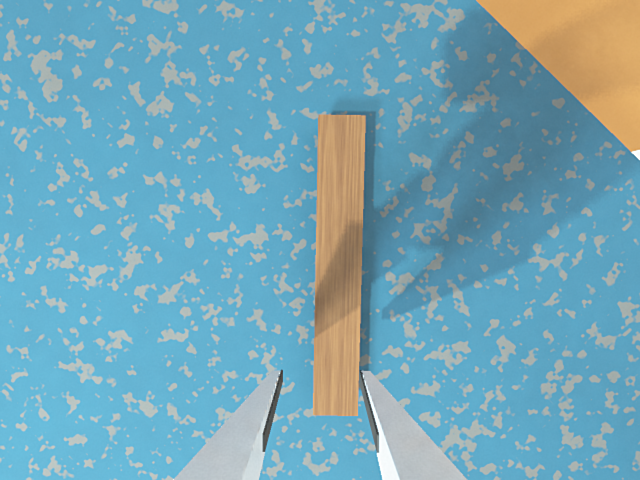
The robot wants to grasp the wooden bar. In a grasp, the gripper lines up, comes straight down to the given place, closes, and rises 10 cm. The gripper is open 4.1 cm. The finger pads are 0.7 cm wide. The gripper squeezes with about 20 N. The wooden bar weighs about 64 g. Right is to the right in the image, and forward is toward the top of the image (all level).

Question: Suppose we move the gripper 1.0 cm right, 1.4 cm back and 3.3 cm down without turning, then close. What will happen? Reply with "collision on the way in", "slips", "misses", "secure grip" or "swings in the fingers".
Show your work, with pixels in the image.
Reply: Open fingertips: (305, 366) and (366, 366)
Their height above the table: 0.9 cm
Way in: clear.
The fingers overlap it by 1.1 cm from their tips.
Width at the pads: 2.8 cm
Once gripped, the pads press on it head-on.
Weight: about 64 g
Center of mass: (337, 266), 6.8 cm horizontally from the middle of where it's gripped
The pads can hold that.
Answer: secure grip
